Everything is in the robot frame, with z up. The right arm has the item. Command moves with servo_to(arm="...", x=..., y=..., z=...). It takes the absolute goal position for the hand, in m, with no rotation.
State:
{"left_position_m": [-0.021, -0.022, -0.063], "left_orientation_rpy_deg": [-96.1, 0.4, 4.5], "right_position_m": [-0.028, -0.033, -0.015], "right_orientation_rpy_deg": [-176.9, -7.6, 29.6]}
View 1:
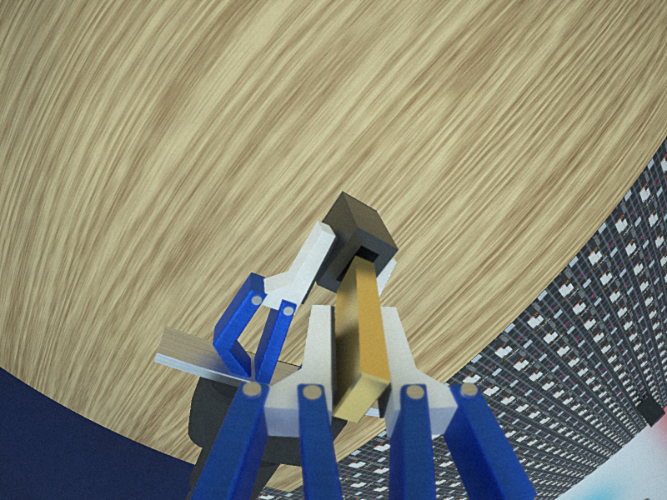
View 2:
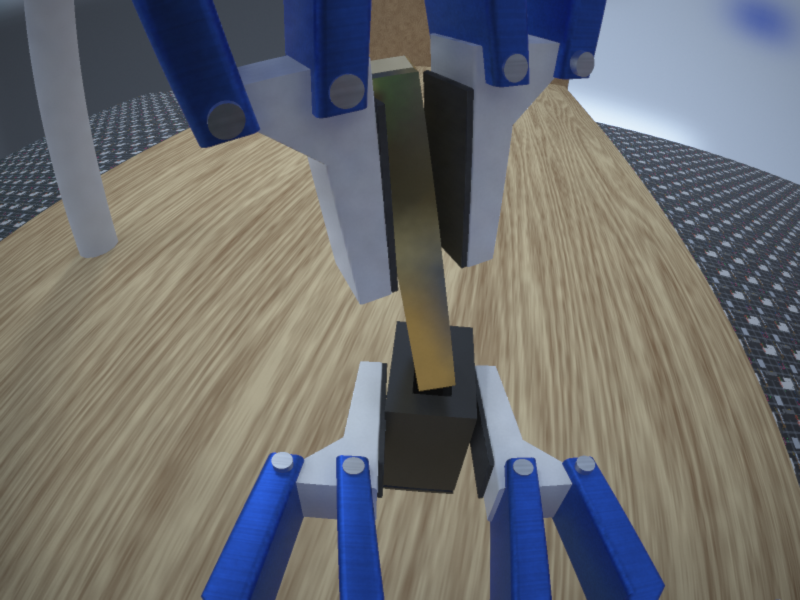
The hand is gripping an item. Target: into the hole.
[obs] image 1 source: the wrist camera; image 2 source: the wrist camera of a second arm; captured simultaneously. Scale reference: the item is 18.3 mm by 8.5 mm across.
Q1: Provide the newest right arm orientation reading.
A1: [-176.9, -7.6, 29.6]

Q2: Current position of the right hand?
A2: [-0.028, -0.033, -0.015]
